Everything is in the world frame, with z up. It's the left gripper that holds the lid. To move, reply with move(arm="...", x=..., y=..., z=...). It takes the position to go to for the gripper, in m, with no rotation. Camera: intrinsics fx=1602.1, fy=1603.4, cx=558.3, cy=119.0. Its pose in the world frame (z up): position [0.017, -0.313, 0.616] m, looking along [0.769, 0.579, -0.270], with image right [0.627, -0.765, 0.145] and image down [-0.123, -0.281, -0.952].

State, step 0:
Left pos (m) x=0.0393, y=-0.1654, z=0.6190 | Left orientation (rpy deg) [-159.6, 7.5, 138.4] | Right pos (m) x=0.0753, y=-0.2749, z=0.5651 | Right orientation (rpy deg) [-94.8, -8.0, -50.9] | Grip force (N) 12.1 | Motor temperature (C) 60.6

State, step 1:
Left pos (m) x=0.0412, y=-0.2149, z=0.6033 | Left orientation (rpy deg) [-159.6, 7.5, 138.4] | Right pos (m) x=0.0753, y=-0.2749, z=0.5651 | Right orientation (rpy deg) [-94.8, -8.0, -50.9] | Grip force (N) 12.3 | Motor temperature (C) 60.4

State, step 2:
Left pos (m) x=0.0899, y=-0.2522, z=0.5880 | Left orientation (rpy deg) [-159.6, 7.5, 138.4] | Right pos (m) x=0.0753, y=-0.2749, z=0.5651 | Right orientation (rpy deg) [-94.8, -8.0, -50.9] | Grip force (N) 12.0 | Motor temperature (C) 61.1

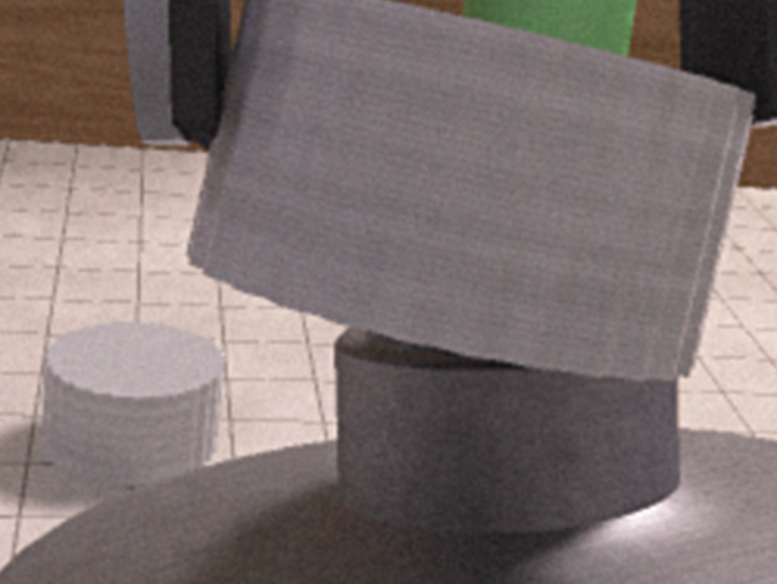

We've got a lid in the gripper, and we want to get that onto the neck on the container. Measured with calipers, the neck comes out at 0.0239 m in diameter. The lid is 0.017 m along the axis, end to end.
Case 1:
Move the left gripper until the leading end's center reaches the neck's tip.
move(arm="left", x=0.1038, y=-0.2464, z=0.5811)
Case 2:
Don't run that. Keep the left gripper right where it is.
move(arm="left", x=0.0899, y=-0.2522, z=0.5880)
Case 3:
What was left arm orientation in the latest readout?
[-159.6, 7.5, 138.4]
